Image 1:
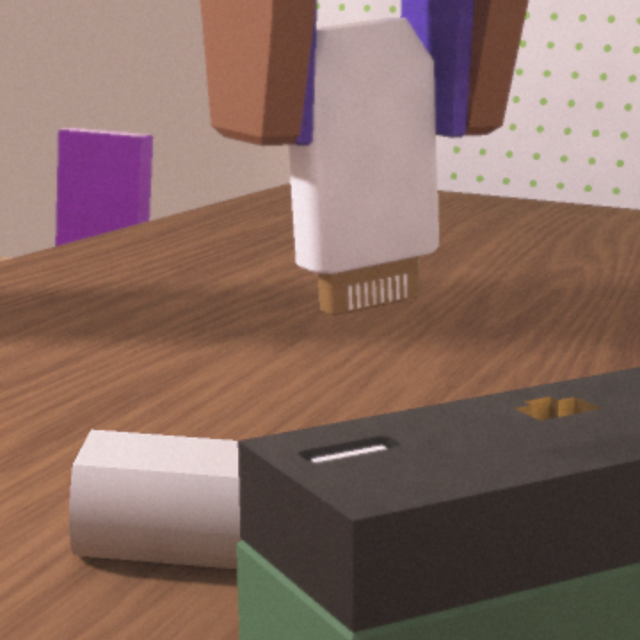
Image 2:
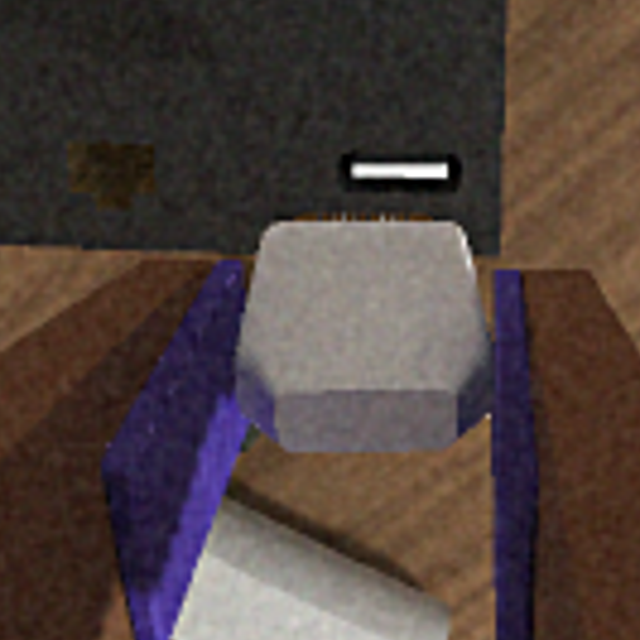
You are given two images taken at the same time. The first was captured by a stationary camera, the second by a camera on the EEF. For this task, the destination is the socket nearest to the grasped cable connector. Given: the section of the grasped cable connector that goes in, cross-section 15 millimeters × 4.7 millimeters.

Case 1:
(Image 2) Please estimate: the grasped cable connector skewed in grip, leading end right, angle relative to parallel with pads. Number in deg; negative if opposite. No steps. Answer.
-6

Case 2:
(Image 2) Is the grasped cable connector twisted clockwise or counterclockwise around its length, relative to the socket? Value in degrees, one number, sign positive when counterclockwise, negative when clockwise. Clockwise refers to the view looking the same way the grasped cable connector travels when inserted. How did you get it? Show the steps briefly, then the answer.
Across its leading end, its midline runs from (293, 234) to (433, 232)
Matched to the socket, that would run from (293, 234) to (433, 232)
So it's rolled about 0°
=> 0

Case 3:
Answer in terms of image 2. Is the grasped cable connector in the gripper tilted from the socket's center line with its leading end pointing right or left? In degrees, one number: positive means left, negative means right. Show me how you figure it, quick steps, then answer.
Leading end at (363, 233)
30 mm back along its center line: (365, 365)
If it were straight, that would be at (343, 364)
The difference has a component of 21.3 px right
At about 12.27 px/mm, that's 21.3 / 12.27 = 1.7 mm
Its rear end leans asin(1.7 / 30) = 3° that way, so its leading end points left
=> 3
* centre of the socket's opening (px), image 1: (349, 448)
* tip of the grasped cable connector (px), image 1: (370, 303)
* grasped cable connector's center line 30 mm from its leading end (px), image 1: (360, 92)
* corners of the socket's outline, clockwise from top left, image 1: (294, 452), (386, 434), (404, 445), (311, 463)
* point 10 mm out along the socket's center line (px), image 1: (349, 384)
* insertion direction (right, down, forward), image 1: [0.05, 0.94, 0.33]
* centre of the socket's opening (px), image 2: (399, 173)
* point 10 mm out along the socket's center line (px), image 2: (397, 199)
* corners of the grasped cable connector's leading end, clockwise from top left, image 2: (292, 213), (433, 212), (433, 252), (294, 254)
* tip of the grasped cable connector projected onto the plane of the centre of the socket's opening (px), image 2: (373, 171)
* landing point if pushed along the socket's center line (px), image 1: (369, 445)
